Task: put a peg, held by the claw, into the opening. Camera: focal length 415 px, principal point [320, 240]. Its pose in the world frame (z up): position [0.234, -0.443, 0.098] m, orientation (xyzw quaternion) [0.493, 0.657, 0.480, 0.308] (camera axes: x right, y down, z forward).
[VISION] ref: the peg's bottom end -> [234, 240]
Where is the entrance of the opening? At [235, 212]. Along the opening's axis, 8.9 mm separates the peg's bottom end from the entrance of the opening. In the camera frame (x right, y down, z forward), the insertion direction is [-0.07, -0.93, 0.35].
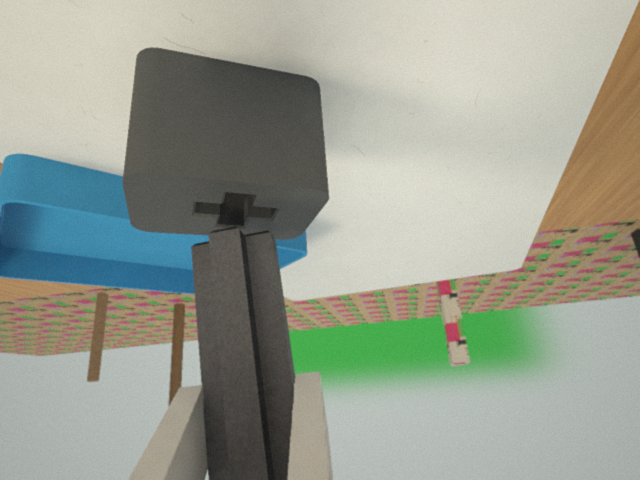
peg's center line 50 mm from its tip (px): [253, 408]

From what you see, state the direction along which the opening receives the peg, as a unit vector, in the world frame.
[0.00, 0.00, -1.00]

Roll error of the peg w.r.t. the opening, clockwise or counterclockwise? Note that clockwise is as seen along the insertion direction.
counterclockwise

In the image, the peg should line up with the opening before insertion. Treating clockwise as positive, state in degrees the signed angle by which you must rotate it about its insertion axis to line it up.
+23°

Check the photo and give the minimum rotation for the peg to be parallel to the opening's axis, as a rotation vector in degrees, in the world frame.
[6, 0, 0]

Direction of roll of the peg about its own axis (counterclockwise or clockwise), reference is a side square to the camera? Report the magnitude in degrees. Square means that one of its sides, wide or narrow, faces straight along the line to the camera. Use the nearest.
counterclockwise, 13°

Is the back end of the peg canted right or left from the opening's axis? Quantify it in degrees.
right, 6°

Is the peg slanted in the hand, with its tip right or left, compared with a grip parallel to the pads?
left

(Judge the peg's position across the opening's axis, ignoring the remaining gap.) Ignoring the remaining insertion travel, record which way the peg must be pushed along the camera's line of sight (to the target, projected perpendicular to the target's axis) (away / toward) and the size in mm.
Toward, 2 mm

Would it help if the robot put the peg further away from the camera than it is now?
No

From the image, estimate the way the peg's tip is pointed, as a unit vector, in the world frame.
[0.00, -0.11, -0.99]
